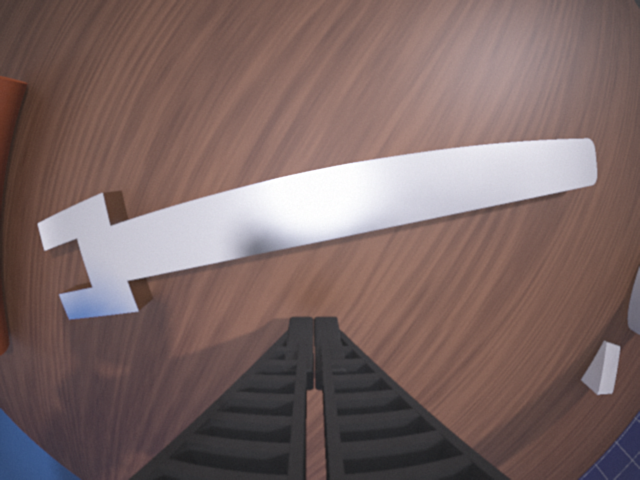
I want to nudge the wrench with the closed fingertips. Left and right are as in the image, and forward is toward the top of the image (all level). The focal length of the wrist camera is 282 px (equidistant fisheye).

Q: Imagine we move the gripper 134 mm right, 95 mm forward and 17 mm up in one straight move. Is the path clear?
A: Yes

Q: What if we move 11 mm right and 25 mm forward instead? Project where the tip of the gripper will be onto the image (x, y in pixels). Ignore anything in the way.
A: (344, 262)

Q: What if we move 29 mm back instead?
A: (314, 383)

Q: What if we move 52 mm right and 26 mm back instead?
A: (432, 368)
